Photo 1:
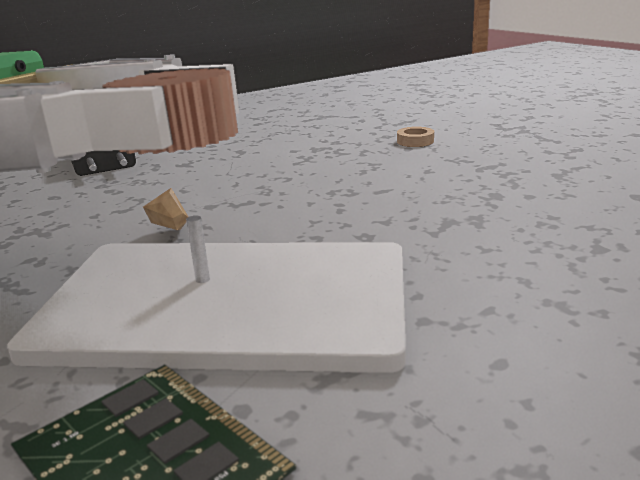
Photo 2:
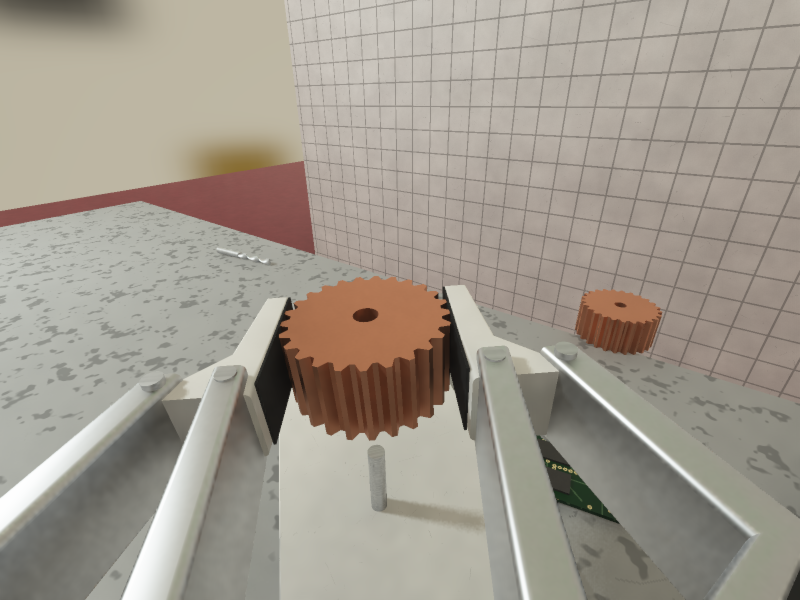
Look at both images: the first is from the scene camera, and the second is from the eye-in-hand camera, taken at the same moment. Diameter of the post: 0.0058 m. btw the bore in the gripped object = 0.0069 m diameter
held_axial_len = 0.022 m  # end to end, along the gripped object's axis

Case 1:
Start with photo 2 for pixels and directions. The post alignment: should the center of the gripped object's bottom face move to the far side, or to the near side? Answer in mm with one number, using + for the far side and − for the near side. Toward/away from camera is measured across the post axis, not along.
1.5

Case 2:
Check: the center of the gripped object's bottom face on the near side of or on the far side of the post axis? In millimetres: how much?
Near side, 1.5 mm

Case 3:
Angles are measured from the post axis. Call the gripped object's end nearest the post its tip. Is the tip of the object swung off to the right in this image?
Yes.

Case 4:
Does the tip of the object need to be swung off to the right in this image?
No.

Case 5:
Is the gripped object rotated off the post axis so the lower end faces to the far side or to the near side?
Far side

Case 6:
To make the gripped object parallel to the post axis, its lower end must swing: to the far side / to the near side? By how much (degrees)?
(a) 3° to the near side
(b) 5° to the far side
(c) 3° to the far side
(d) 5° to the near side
a

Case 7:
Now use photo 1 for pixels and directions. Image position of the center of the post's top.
(193, 218)

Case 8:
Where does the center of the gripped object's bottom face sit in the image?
(177, 138)

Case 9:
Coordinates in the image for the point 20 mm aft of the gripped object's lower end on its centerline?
(168, 83)

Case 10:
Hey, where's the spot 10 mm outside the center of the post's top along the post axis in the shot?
(190, 194)

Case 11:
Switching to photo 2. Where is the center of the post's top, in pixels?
(376, 451)

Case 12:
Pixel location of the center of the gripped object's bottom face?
(372, 378)

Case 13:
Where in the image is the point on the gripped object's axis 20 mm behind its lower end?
(366, 321)

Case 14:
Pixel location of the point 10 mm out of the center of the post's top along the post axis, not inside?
(374, 429)

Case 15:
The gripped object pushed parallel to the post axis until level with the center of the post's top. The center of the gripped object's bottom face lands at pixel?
(377, 455)

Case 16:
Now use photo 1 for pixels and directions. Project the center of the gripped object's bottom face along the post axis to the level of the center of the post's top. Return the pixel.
(189, 218)

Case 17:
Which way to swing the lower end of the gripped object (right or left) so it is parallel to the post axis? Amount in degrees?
Left, 1°

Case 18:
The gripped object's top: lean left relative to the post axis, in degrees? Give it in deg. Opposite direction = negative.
1
